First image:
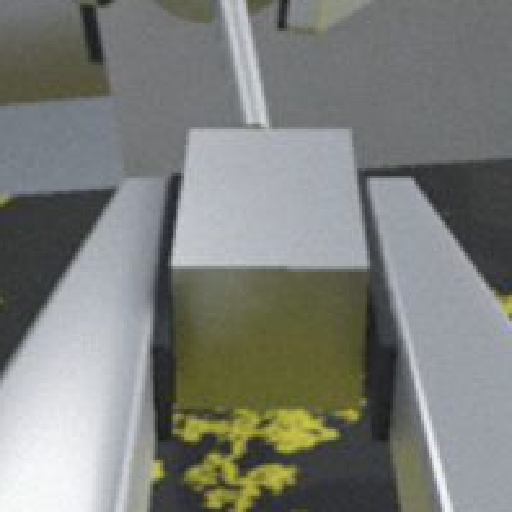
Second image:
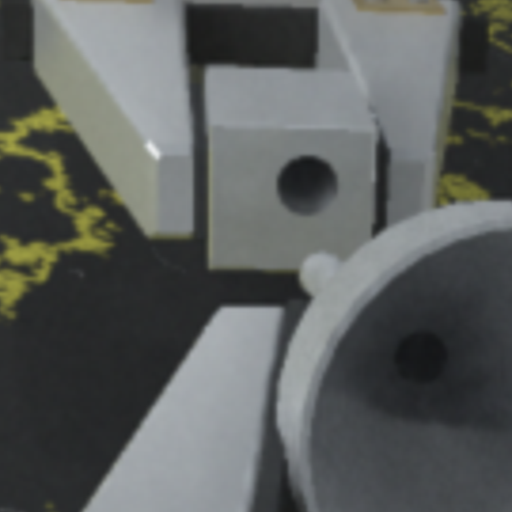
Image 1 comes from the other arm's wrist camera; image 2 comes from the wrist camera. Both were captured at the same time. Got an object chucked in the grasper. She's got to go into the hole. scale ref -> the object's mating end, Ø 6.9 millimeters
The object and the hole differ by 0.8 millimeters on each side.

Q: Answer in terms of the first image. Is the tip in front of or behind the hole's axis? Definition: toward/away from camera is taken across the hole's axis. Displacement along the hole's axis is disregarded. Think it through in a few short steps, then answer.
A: The first image: tip at [253, 137], hole at [255, 180]
The second image: tip at [321, 275], hole at [307, 185]
Let g be the gap along the axis, d the offset away from the first image's camera, and s the offset to the right in the first image
s ≈ -0.4 mm
In the first image it looks 6.9 mm out along the axis: 0.46 g - 0.89 d = 6.9
In the second image it looks 11.0 mm out along the axis: 0.27 g + 0.94 d - 0.22 s = 11.0
Solving: g = 24.1 mm, d = 4.7 mm
Answer: behind
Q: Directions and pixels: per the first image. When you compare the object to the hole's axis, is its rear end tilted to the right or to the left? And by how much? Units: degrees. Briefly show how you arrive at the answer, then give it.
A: Tip at [253, 137]
30 mm back along its center line: [235, 44]
If it were straight, that would be at [255, 66]
The difference has a component of 20.7 px to the left
At about 5.46 px/mm, that's 20.7 / 5.46 = 3.8 mm
Its rear end leans asin(3.8 / 30) = 7° that way, so its tip points to the right
Answer: left, 7°
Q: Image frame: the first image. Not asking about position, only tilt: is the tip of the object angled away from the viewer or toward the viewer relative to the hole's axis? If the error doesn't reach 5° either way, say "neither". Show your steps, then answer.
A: Tip at [253, 137]
30 mm back along its center line: [235, 44]
If it were straight, that would be at [255, 66]
The difference has a component of 23.0 px toward the viewer
At about 5.13 px/mm, that's 23.0 / 5.13 = 4.5 mm
Its rear end leans asin(4.5 / 30) = 9° that way, so its tip points away from the viewer
Answer: away
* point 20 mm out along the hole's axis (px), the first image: [256, 121]
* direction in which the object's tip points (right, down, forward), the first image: [0.11, 0.62, -0.77]
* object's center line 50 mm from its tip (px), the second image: [424, 360]
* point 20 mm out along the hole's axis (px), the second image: [317, 228]
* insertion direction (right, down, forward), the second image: [-0.14, -0.39, 0.91]
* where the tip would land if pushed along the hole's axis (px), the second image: [309, 219]
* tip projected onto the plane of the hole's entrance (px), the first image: [252, 208]
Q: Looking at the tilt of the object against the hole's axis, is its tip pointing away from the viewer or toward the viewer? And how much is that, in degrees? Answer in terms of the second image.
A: away, 7°
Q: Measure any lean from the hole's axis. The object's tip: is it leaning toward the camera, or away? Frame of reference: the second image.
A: away
